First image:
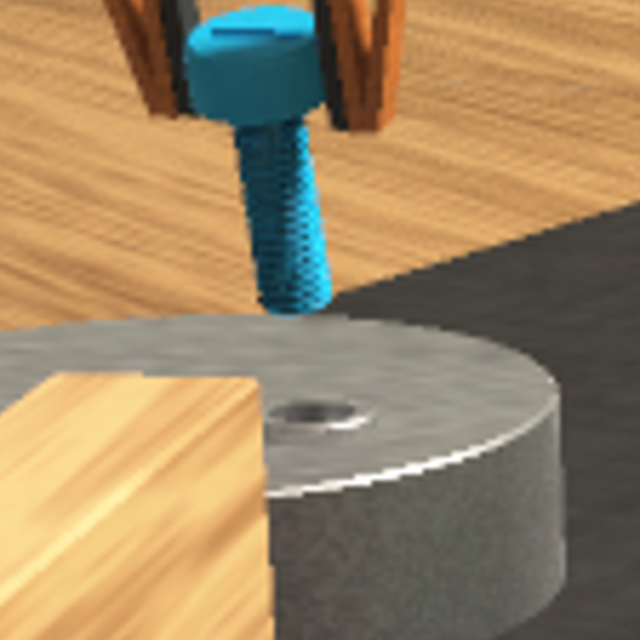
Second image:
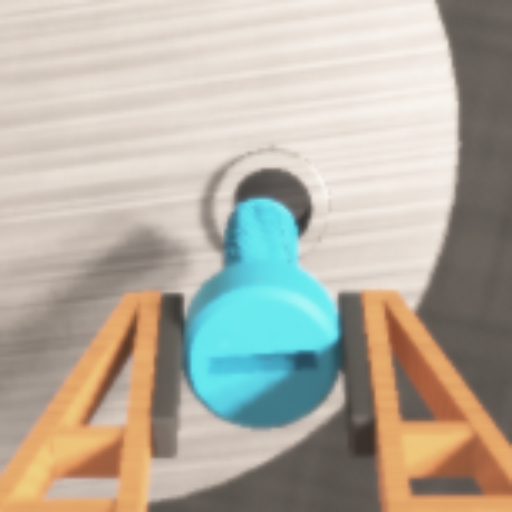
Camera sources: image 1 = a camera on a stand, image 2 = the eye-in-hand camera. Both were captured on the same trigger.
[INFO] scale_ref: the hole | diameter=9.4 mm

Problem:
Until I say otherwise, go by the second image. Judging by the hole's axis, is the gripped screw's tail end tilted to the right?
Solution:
Yes
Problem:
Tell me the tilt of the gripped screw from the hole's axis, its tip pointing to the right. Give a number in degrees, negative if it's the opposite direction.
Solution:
-2
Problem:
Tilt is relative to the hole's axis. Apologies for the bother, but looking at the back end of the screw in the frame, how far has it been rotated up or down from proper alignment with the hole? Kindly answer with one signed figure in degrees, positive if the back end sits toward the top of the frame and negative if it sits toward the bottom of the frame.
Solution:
-15°
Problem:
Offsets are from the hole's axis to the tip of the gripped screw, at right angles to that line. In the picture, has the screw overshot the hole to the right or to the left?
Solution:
It has overshot to the left.
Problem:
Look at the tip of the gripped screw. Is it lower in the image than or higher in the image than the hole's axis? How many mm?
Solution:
Lower, 1 mm
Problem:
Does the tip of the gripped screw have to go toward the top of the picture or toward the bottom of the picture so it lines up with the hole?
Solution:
Up
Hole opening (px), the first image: [312, 411]
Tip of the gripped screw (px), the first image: [296, 300]
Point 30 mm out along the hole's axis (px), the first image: [297, 134]
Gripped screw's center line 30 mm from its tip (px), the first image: [255, 40]
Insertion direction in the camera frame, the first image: [0.02, 0.95, 0.30]
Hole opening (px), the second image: [271, 209]
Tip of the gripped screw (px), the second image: [260, 231]
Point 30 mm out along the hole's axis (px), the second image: [264, 253]
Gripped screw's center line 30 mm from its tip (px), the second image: [261, 359]
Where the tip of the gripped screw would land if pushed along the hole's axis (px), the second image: [263, 214]
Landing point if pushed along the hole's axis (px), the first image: [302, 412]
